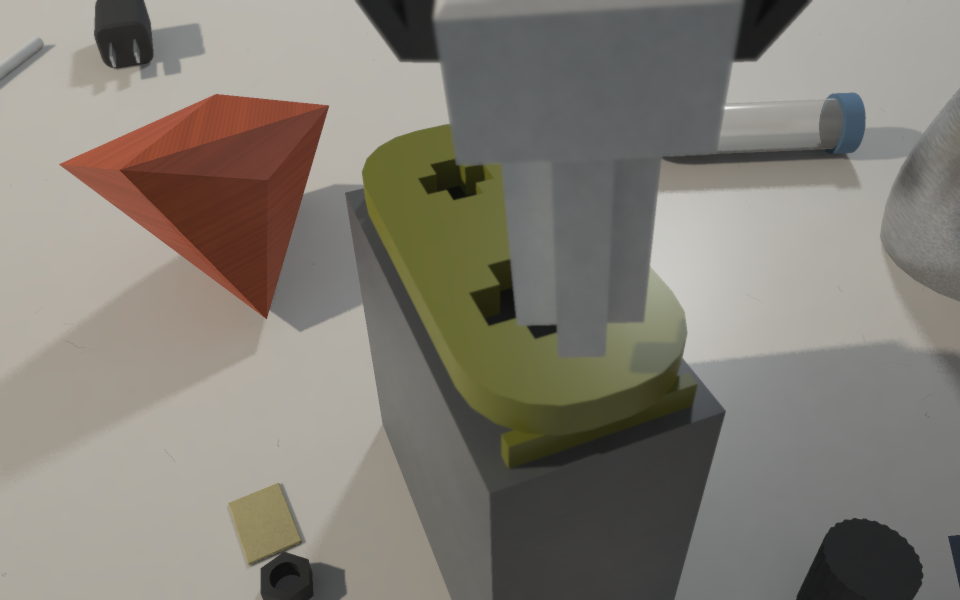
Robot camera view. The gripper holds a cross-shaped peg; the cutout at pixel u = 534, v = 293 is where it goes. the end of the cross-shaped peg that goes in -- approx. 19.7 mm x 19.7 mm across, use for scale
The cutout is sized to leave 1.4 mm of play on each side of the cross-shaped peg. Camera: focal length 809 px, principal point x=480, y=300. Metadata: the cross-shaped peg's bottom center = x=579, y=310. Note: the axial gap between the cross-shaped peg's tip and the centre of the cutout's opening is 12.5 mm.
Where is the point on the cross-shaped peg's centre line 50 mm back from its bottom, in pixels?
x=579, y=39

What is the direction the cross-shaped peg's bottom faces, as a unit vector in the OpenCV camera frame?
[0.09, 0.62, 0.78]

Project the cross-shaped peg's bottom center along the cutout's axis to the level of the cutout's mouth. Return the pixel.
x=574, y=363

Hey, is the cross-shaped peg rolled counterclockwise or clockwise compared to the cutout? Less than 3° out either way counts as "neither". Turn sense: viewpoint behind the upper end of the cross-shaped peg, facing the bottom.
clockwise

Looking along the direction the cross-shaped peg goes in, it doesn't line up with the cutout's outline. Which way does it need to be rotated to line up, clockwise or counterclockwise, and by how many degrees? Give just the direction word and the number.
counterclockwise 24

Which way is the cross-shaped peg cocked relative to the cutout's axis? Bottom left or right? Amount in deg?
right, 3°

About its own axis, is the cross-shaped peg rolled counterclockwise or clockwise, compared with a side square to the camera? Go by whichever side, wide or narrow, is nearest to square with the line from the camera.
counterclockwise

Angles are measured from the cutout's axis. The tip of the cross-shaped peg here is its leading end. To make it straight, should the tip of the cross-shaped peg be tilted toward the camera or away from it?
The tip should be tilted 10° toward the camera.

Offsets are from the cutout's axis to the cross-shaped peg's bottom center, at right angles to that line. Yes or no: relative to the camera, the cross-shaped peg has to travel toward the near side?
No

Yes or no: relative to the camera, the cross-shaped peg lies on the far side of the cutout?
No

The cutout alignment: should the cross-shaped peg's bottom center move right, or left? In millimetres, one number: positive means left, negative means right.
7.9

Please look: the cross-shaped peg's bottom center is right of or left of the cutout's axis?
right

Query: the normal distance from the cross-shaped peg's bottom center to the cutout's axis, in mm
19.4 mm
